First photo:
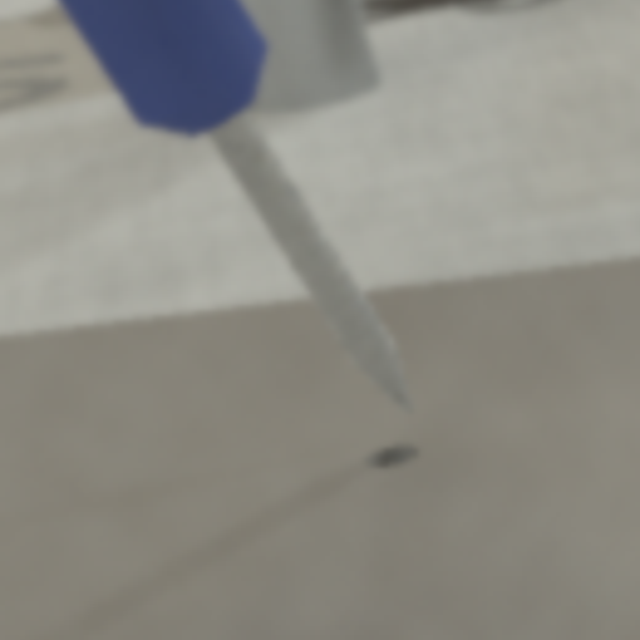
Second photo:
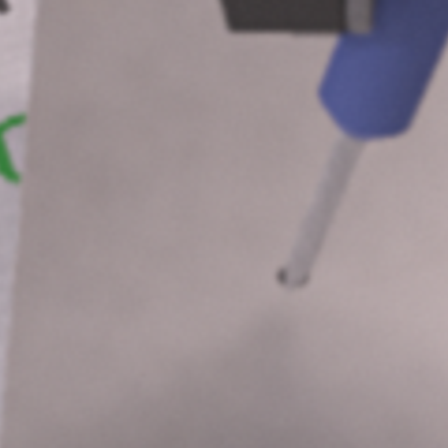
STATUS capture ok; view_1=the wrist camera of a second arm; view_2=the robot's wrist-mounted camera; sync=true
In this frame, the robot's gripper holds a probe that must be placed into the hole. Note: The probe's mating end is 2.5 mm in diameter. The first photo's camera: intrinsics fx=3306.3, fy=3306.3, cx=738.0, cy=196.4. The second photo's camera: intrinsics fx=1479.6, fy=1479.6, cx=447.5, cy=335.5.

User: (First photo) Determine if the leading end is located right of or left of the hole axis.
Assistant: right
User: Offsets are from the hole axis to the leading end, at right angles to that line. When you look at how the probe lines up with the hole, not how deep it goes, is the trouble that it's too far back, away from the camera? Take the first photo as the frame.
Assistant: Yes
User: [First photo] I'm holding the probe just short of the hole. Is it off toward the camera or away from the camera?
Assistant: It's off away from the camera.
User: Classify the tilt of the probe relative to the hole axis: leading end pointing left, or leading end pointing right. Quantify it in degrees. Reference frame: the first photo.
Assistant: right, 20 degrees
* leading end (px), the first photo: (411, 411)
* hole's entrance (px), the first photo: (392, 456)
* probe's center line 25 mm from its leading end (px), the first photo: (164, 23)
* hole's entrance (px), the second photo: (293, 276)
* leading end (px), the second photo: (287, 293)
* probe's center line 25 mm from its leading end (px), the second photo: (381, 67)
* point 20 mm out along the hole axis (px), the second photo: (281, 103)
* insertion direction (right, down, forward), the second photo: [-0.03, 0.67, 0.74]
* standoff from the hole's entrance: 1.2 mm
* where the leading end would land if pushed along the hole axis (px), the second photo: (288, 302)
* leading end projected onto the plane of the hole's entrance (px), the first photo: (415, 432)
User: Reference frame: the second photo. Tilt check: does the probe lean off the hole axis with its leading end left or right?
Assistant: left
